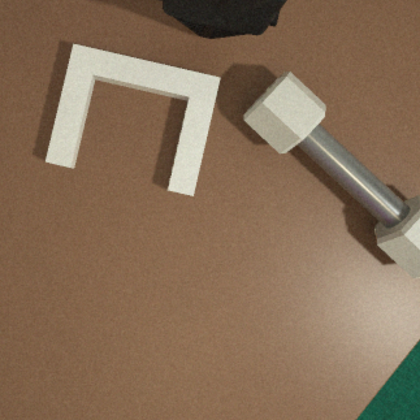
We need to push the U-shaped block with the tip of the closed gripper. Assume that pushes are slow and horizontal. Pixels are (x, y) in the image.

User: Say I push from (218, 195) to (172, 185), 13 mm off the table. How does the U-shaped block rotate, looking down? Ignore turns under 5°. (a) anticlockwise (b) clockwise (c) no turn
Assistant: b
